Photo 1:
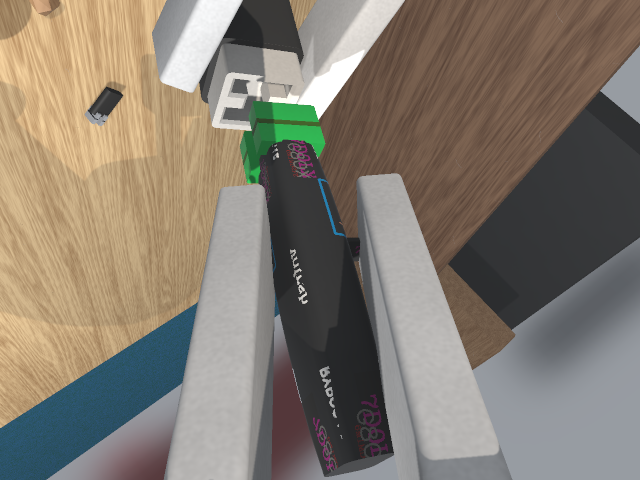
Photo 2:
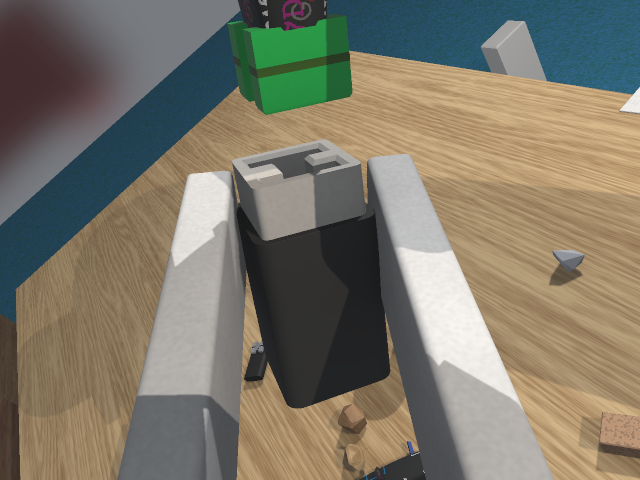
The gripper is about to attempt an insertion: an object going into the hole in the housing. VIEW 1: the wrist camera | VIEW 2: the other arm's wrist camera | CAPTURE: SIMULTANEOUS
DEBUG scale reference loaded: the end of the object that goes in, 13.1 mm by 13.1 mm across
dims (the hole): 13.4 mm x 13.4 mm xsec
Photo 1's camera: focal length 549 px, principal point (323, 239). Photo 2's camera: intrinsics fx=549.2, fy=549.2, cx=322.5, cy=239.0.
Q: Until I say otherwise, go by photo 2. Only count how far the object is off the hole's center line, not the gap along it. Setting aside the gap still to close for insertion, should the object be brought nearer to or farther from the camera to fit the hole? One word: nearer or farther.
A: farther

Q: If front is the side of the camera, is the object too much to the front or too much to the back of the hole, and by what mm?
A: Too much to the front, 7.3 mm.

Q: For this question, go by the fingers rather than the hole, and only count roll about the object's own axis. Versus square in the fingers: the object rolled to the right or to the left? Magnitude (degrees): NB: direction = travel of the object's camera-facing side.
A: 21 degrees left

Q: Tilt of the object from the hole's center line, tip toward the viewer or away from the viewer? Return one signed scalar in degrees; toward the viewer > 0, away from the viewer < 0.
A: -3

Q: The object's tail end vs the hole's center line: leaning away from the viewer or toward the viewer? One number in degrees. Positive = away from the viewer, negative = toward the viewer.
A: -3
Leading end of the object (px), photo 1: (275, 124)
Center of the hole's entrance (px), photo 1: (257, 105)
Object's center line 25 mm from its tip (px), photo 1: (299, 222)
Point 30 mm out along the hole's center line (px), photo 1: (279, 214)
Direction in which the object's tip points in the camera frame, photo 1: [-0.23, -0.85, 0.48]
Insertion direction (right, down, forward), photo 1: [-0.21, -0.87, 0.44]
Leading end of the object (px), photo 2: (294, 96)
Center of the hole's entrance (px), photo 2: (292, 161)
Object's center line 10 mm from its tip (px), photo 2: (284, 25)
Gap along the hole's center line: 12.1 mm
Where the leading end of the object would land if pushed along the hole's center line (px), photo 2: (305, 173)
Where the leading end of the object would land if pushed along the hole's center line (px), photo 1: (266, 82)

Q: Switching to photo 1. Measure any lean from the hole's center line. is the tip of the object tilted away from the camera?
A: yes

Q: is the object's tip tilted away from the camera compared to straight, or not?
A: yes
